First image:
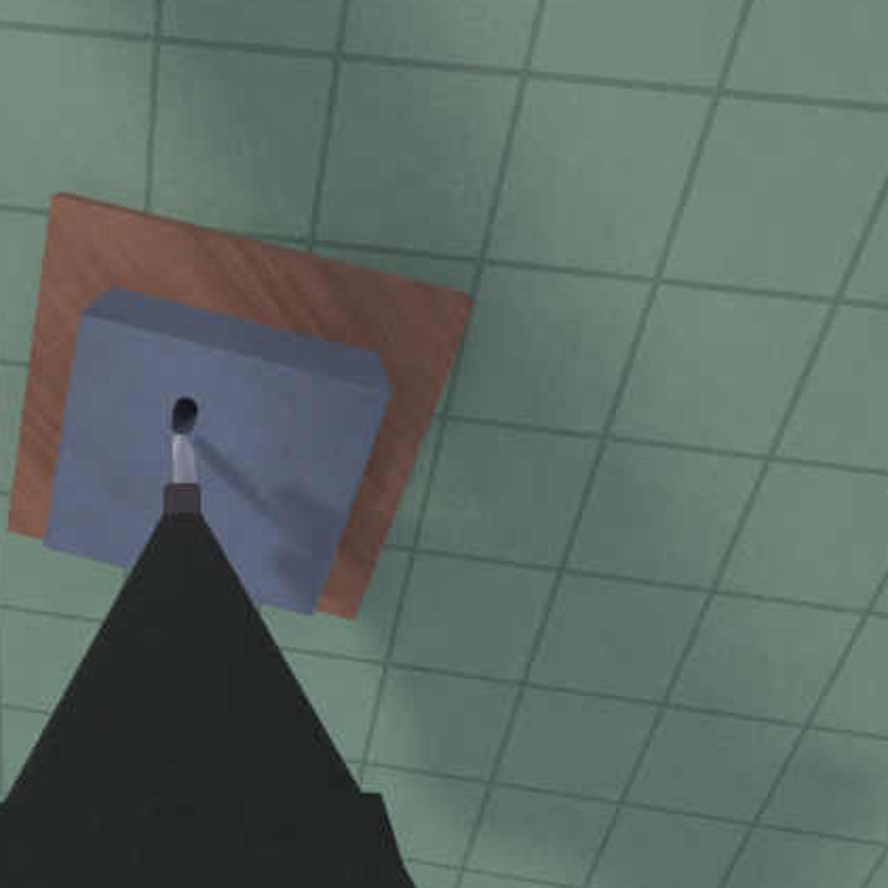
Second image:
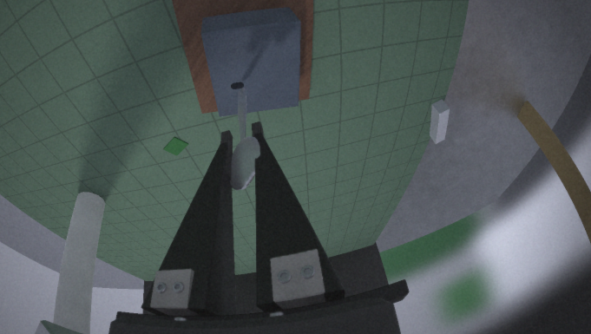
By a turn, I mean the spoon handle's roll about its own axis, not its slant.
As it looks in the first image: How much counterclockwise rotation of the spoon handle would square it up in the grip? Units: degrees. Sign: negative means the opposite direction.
-28
